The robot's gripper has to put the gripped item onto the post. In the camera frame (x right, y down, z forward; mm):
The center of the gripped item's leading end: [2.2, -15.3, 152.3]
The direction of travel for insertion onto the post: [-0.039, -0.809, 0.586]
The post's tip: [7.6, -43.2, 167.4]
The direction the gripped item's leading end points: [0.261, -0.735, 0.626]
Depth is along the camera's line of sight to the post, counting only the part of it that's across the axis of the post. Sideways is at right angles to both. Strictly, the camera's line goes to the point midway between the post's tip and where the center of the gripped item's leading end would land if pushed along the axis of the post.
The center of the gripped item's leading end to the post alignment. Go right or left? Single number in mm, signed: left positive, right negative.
-6.9

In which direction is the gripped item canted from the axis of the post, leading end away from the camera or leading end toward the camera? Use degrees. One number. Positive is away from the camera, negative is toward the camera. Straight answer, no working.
6

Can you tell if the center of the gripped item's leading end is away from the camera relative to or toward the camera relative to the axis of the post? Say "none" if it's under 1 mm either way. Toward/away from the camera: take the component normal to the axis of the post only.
Away

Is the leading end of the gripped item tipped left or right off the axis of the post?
Right
